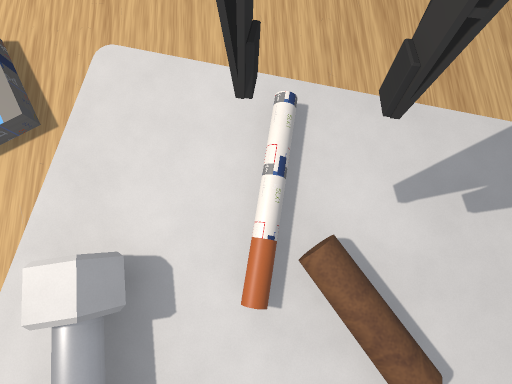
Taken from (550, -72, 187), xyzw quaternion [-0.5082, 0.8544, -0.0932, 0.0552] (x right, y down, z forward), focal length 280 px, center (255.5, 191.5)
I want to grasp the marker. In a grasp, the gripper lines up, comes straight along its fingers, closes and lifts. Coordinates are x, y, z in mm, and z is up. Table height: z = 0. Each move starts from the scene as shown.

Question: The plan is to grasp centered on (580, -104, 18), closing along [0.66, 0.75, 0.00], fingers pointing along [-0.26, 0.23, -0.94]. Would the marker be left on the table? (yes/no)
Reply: yes

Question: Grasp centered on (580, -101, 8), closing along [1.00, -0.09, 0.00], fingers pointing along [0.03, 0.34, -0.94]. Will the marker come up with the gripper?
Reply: No.

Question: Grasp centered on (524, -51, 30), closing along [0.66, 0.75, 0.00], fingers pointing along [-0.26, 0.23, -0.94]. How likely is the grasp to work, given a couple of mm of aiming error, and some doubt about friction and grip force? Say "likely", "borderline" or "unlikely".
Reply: unlikely
